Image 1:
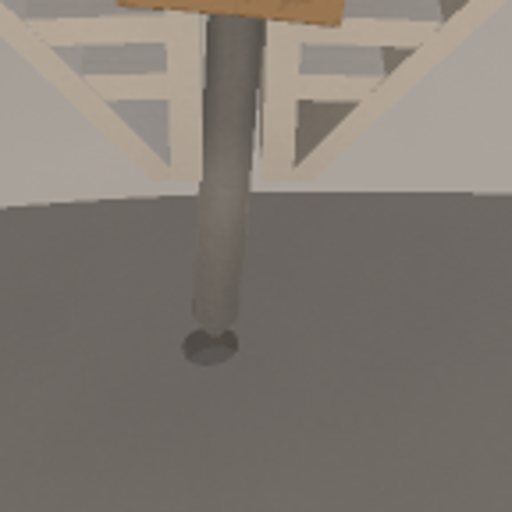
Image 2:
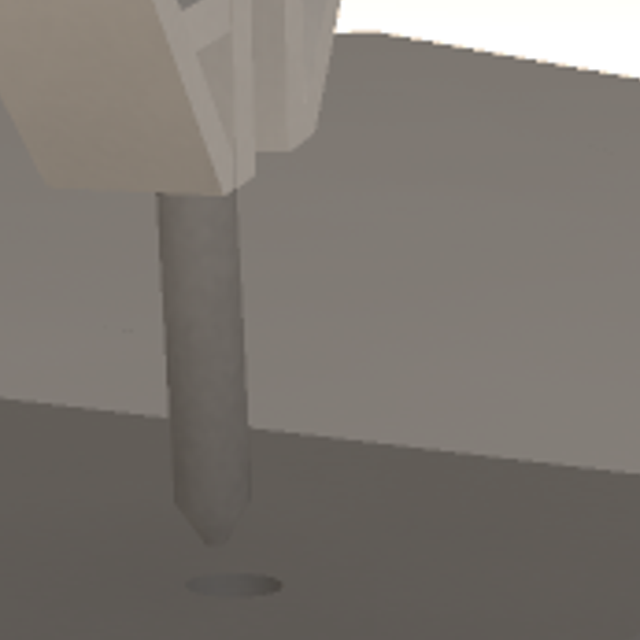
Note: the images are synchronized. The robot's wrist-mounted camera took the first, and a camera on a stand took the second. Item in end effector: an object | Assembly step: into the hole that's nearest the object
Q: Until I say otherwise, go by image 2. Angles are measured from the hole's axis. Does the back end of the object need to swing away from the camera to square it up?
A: Yes

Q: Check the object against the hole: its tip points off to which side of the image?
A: Right

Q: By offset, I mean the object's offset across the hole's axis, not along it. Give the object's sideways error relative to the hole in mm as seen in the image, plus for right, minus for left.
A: -1.1 mm

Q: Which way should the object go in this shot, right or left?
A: It should go right.
